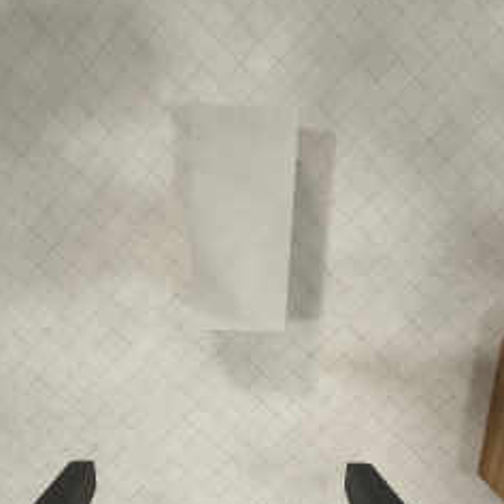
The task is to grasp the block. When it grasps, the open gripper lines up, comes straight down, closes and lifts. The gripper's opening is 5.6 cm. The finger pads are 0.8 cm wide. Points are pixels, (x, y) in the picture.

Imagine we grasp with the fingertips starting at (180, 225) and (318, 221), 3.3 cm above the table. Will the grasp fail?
No.
